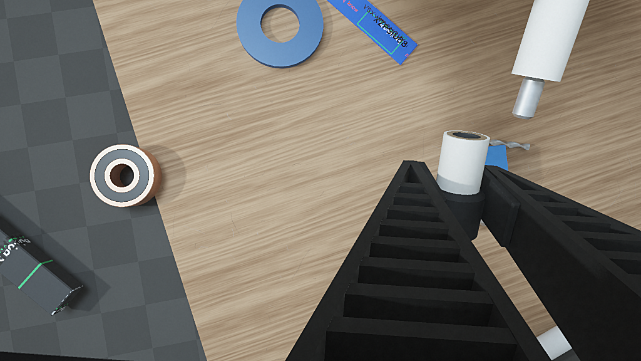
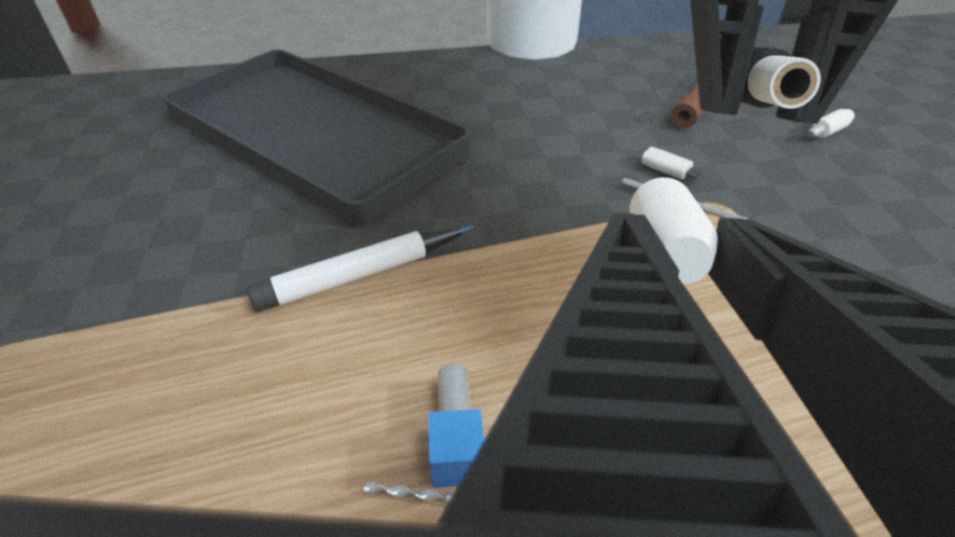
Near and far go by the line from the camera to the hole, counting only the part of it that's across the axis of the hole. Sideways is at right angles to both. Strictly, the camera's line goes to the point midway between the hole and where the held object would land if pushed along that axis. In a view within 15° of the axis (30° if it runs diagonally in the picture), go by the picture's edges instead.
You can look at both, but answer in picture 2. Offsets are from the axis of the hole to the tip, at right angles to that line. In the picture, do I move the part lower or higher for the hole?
Move it higher in the picture.

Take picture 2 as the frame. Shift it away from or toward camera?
Away

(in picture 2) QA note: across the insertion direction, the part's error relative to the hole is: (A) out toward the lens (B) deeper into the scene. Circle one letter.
A

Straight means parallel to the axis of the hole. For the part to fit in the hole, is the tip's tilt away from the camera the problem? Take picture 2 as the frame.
Yes
